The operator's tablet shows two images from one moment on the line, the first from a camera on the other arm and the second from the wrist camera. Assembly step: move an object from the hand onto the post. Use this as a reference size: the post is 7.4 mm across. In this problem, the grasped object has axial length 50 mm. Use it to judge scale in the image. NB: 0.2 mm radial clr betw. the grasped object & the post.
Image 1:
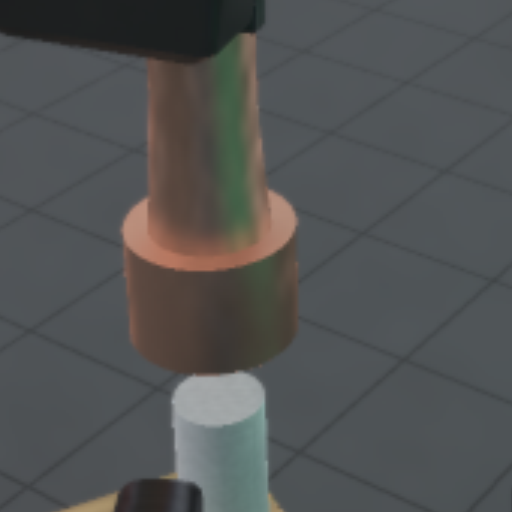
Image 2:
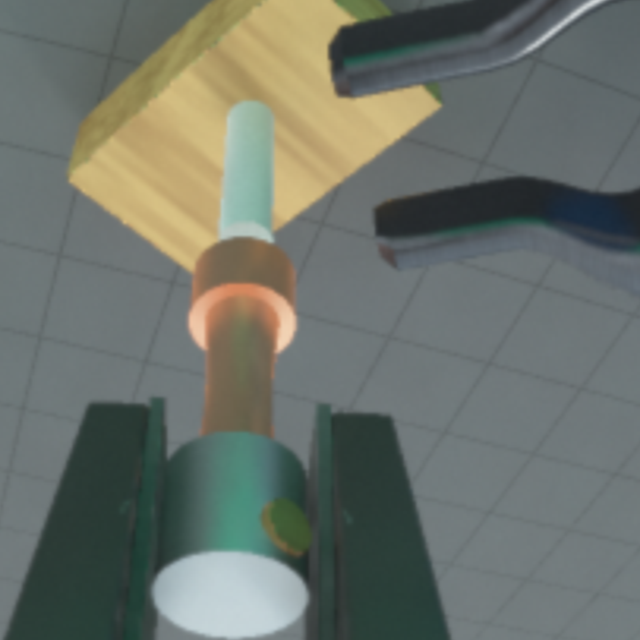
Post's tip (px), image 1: [218, 396]
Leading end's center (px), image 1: [215, 327]
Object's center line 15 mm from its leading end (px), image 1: [206, 162]
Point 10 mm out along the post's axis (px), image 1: [213, 292]
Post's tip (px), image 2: [245, 243]
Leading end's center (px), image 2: [244, 274]
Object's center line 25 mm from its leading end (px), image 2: [238, 413]
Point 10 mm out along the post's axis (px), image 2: [243, 291]
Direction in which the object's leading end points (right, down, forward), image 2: [0.04, -0.74, 0.67]
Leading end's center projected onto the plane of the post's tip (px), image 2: [245, 243]
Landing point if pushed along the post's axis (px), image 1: [218, 396]
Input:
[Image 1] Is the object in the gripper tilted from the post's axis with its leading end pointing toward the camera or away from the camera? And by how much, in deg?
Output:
0°
